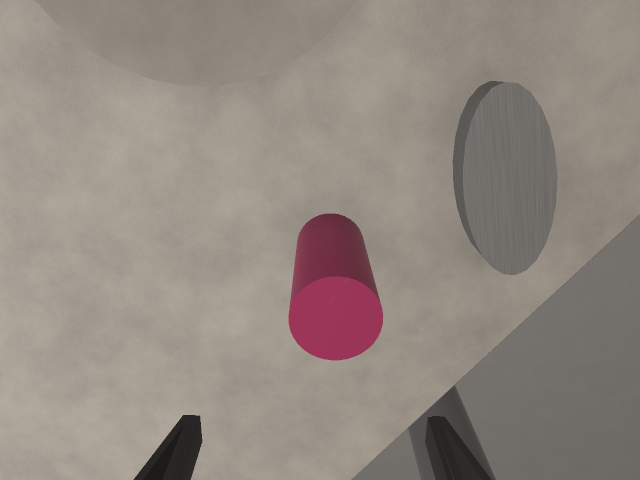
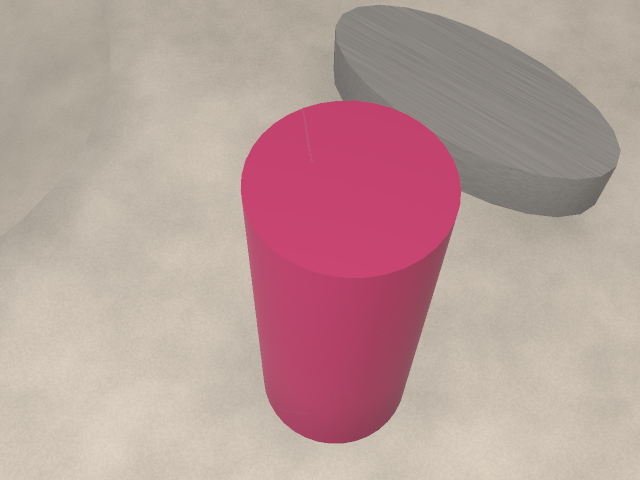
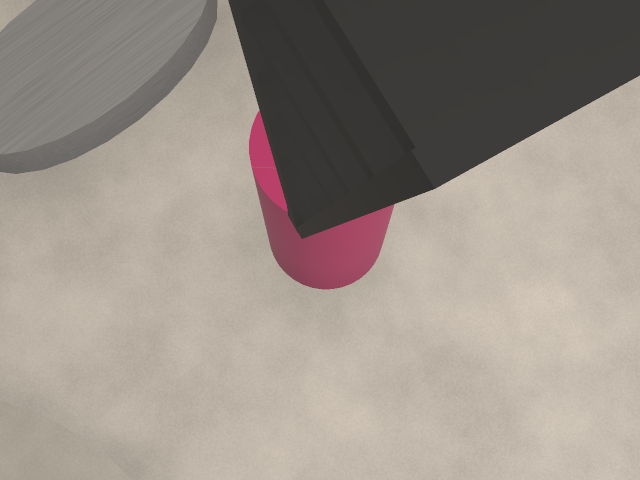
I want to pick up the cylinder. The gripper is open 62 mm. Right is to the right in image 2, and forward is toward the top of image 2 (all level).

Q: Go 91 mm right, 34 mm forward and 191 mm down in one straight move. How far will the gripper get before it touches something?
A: About 127 mm
